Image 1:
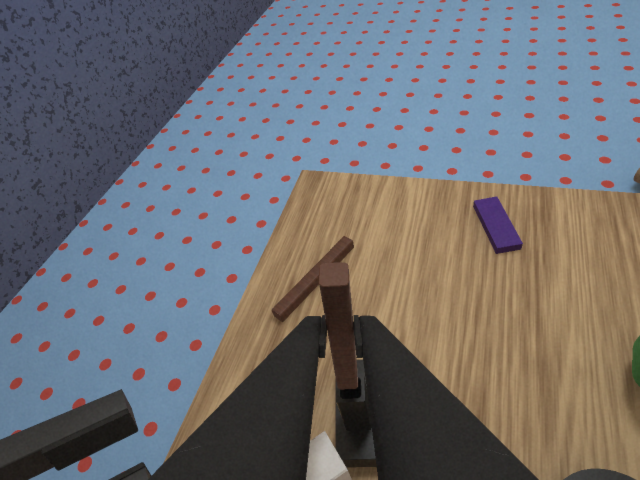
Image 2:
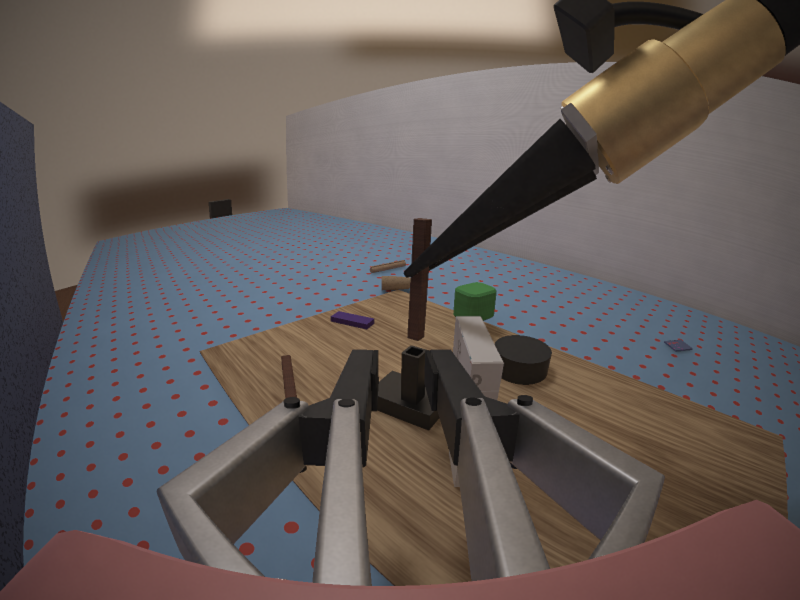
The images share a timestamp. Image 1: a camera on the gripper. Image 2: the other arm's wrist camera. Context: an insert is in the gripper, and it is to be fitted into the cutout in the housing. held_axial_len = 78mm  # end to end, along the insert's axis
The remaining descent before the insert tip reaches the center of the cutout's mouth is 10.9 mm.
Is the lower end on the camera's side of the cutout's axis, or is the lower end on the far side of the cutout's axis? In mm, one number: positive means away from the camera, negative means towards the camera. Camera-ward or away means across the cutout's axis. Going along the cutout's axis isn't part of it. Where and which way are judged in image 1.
-0.6

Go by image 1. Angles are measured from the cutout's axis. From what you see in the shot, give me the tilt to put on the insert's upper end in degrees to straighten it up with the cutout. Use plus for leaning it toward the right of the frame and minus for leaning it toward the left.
-3.5°

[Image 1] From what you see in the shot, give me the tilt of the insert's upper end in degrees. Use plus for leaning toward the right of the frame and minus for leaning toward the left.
3.5°
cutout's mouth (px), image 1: (350, 387)
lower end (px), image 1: (347, 379)
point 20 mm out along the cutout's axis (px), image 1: (344, 368)
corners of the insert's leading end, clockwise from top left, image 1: (336, 369), (357, 369), (358, 389), (337, 389)
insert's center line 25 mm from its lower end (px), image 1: (344, 353)
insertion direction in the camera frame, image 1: [0.16, 0.65, 0.74]
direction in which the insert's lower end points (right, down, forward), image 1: [0.10, 0.66, 0.75]
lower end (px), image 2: (415, 337)
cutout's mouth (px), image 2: (414, 351)
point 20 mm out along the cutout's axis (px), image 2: (415, 324)
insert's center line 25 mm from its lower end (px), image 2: (418, 301)
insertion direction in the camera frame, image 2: [-0.01, 0.93, 0.36]
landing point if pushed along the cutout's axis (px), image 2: (415, 351)
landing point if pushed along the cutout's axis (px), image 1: (350, 389)

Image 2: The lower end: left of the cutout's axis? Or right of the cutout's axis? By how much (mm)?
right, 0.5 mm

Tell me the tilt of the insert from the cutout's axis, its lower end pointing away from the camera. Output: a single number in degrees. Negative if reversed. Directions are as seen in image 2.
-3.2
